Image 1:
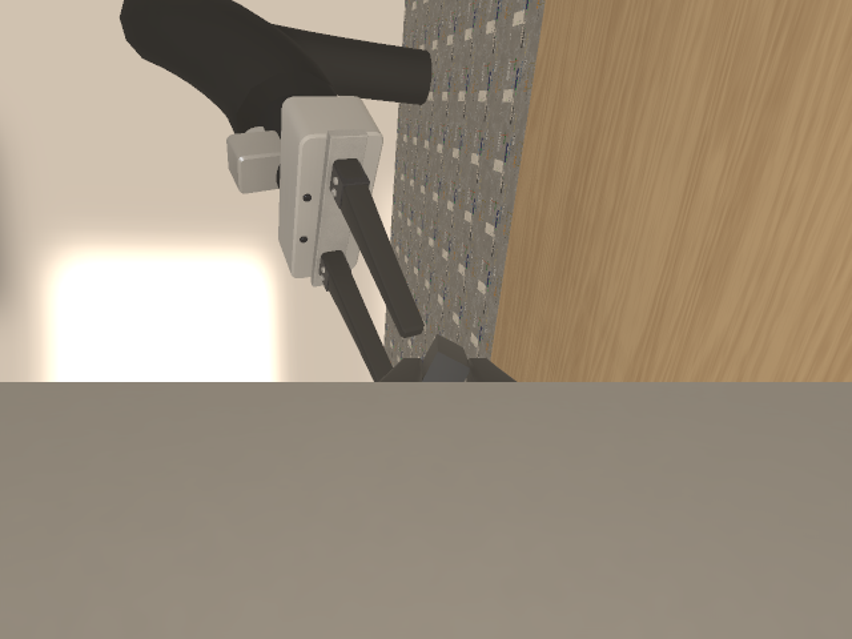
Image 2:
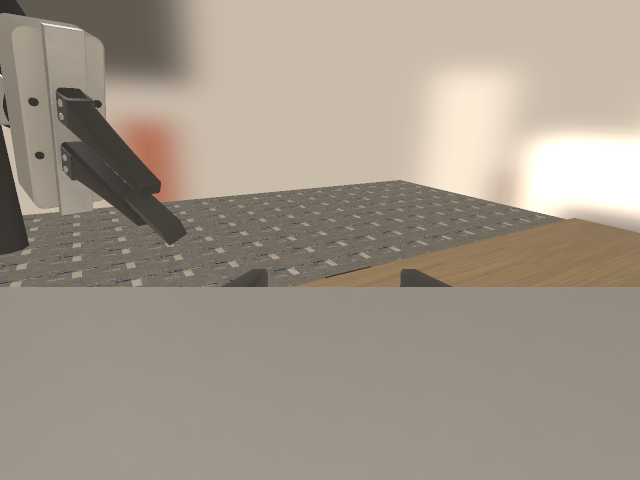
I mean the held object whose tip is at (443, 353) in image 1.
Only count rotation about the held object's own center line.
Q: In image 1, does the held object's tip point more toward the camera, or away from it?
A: away
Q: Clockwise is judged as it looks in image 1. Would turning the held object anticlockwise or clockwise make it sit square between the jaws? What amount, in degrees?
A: anticlockwise, 27.6°
